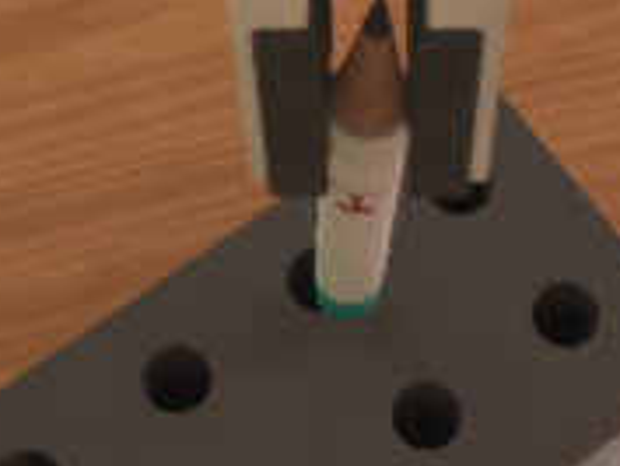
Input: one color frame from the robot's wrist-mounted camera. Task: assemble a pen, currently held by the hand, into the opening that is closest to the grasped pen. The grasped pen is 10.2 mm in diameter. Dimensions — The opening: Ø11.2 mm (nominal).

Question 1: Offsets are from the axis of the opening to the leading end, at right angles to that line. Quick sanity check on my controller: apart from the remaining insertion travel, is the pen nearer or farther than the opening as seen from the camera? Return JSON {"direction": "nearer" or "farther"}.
{"direction": "nearer"}
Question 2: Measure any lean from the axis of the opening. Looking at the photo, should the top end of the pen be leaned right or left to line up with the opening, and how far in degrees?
Left, 2°
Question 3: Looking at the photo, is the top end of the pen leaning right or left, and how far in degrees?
Right, 2°
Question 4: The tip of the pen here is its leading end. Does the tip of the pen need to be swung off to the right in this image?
Yes.
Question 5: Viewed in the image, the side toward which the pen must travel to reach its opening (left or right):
Left
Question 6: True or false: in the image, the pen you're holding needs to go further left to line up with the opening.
True
